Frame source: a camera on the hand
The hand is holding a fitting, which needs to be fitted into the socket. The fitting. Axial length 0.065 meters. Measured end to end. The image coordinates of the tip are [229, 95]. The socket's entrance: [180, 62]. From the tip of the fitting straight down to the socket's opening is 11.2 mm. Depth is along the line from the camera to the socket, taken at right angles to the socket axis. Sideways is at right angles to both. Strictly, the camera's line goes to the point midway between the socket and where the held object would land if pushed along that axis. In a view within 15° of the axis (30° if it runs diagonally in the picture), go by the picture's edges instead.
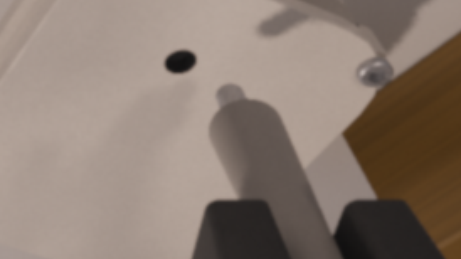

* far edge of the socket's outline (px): [184, 72]
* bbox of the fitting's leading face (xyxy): [215, 82, 244, 107]
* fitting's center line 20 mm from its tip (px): [262, 166]
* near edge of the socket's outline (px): [176, 51]
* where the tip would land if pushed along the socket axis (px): [209, 49]
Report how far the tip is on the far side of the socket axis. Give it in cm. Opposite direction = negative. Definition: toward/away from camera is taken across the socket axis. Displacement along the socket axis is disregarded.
-0.1
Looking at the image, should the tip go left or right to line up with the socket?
left
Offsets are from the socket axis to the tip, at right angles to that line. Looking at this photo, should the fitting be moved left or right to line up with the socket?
It should be moved left.
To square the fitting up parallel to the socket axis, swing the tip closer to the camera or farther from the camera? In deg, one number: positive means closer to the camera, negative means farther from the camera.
15
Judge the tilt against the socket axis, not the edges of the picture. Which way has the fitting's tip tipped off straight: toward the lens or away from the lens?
Away from the lens, by 15°.
